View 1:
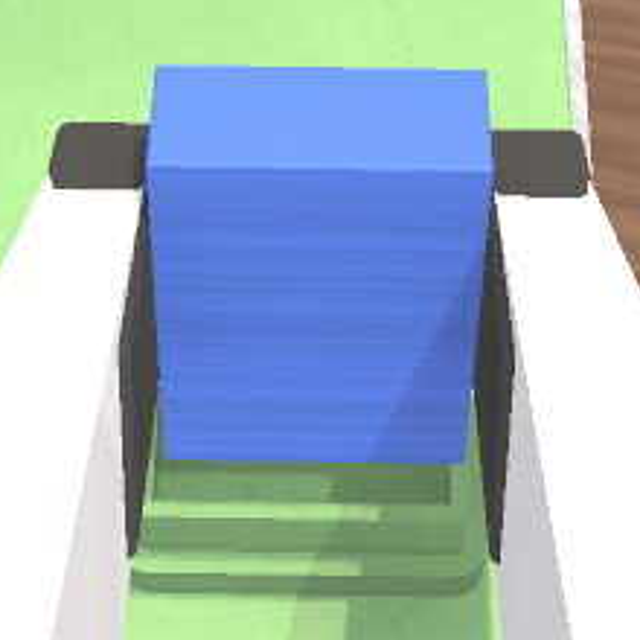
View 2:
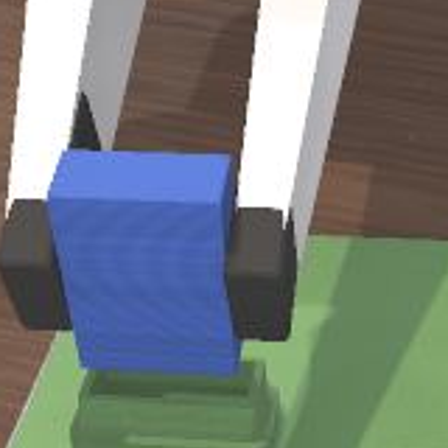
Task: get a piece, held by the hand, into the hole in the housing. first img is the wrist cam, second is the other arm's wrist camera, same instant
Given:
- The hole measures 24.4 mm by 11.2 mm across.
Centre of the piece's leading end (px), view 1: (315, 412)
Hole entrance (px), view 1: (302, 442)
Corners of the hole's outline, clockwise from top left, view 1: (159, 381), (448, 386), (450, 505), (152, 500)
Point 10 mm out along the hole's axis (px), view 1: (303, 382)
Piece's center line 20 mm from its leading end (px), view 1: (318, 240)
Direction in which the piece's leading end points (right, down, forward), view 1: [-0.01, 0.69, 0.72]
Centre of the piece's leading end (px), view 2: (164, 349)
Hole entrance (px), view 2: (173, 377)
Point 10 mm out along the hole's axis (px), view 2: (168, 322)
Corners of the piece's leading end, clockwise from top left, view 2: (95, 322), (245, 329), (236, 377), (81, 369)
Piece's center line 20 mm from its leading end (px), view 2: (149, 247)
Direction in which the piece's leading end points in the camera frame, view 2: [0.06, 0.65, 0.75]
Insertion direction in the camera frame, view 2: [0.03, 0.78, 0.63]
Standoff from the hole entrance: 5.1 mm
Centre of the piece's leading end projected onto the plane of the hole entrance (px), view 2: (166, 376)
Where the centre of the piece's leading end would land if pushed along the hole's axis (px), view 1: (315, 442)
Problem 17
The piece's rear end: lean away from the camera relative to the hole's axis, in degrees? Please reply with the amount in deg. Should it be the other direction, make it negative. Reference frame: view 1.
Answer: 10
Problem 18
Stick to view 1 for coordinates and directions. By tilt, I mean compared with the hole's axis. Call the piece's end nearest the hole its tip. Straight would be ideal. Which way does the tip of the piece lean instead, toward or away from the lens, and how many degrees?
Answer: Toward the lens, 10°
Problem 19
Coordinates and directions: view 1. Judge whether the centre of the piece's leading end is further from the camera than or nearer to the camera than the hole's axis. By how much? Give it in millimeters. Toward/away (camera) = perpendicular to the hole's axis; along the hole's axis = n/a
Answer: 0.0 mm
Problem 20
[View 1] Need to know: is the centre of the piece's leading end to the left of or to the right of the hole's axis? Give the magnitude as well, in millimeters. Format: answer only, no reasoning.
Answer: 1.0 mm right
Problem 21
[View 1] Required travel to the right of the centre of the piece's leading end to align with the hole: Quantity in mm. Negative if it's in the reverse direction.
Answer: -1.0
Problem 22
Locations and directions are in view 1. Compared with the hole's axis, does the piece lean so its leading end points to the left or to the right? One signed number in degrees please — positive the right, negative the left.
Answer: 0
